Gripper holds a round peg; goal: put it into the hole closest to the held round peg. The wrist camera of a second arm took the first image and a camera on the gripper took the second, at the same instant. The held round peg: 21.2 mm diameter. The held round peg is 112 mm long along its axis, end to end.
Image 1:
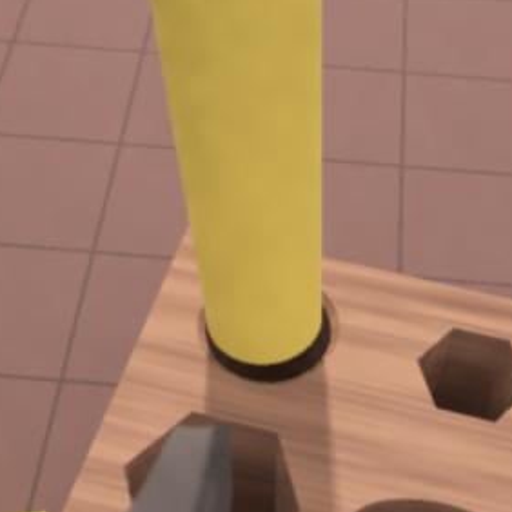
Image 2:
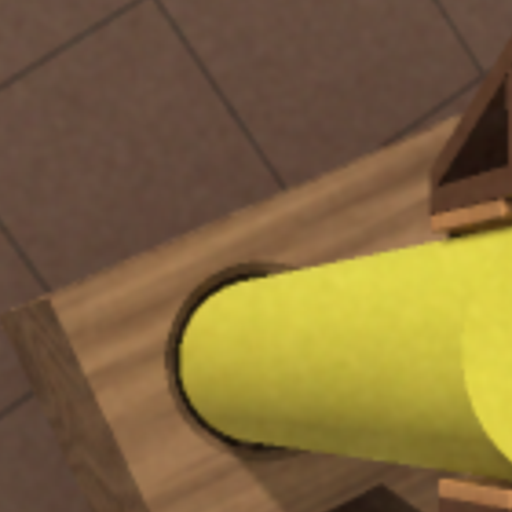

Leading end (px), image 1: [264, 316]
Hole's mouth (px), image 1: [268, 325]
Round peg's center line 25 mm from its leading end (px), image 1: [255, 221]
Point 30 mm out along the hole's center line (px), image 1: [269, 212]
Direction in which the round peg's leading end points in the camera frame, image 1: [0.02, 0.53, 0.85]
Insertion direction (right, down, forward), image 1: [-0.04, 0.52, 0.86]
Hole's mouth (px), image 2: [264, 361]
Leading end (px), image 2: [261, 361]
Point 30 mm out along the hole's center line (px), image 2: [336, 353]
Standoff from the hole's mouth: 2 mm
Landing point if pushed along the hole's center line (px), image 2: [257, 361]
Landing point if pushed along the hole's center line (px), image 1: [264, 322]

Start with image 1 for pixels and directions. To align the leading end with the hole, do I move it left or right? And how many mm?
1 mm right

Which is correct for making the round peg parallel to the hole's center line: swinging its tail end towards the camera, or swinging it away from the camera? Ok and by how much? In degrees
1° towards

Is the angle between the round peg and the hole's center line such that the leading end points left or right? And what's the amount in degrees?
3° right

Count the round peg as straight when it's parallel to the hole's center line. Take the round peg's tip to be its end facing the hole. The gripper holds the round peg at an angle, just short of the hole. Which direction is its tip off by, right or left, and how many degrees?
Right, 3 degrees
